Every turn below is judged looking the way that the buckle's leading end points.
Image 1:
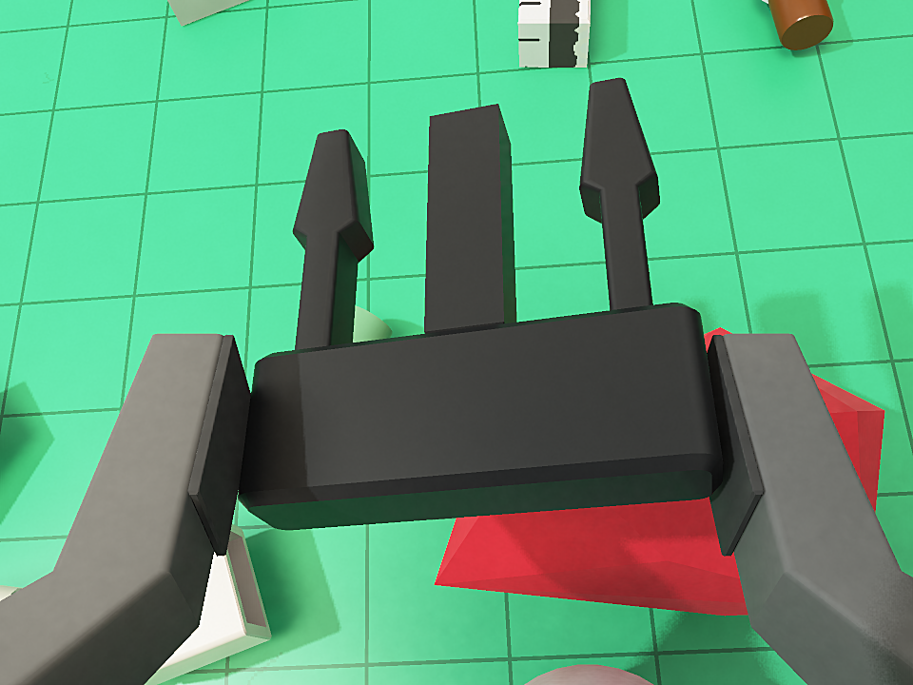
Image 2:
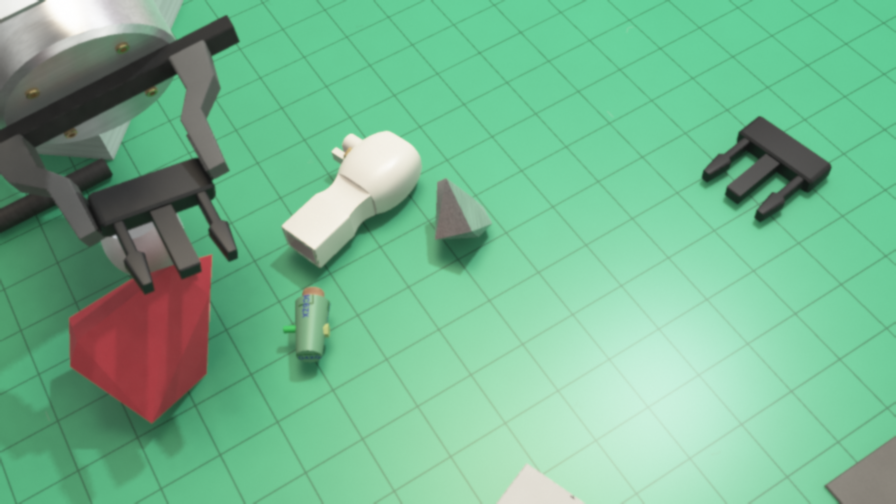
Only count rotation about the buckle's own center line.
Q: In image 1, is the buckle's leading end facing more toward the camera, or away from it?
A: away

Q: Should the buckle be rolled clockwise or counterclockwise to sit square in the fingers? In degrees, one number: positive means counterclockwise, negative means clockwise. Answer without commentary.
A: -14.8

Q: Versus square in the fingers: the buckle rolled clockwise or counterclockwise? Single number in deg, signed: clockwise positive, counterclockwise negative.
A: -14.8
